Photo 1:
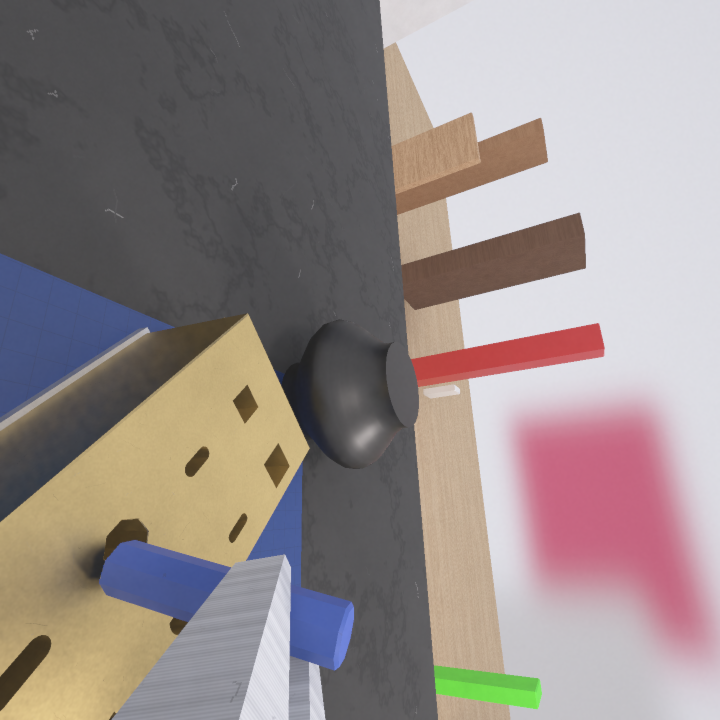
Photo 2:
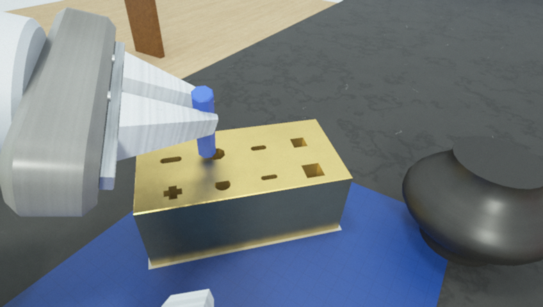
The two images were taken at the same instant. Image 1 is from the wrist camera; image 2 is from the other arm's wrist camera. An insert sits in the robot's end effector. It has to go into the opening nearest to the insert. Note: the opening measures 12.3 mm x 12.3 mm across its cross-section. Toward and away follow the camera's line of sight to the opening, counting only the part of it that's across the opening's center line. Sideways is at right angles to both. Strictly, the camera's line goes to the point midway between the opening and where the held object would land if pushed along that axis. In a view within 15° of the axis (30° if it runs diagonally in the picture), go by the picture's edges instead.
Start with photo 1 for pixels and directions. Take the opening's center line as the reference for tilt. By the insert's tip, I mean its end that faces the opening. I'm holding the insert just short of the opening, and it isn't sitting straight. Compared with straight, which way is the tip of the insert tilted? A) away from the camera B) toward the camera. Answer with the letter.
B

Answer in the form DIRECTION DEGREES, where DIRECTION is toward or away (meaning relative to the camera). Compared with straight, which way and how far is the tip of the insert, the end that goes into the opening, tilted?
toward 14

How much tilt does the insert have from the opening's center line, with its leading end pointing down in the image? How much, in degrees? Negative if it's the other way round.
-9

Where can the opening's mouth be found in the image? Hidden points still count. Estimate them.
[127, 544]

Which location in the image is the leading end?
[118, 565]

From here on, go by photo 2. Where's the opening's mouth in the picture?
[216, 153]

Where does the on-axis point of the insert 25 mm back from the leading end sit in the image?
[205, 130]

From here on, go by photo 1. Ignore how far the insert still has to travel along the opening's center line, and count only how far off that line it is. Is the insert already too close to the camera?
Yes

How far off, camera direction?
4 mm too close to the camera.

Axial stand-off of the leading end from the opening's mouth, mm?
3 mm

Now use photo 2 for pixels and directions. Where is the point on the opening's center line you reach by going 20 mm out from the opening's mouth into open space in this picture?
[214, 131]

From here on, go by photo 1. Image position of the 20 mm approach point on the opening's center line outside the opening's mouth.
[184, 548]

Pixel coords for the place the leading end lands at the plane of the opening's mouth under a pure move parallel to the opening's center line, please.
[109, 564]

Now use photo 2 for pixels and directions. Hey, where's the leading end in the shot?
[206, 151]

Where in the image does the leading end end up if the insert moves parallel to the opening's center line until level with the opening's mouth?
[207, 154]

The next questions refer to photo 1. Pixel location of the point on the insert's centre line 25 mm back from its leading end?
[206, 592]

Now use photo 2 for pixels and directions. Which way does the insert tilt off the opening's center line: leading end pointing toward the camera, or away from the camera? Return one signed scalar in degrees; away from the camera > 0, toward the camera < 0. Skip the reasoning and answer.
17

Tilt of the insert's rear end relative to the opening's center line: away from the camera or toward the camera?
Toward
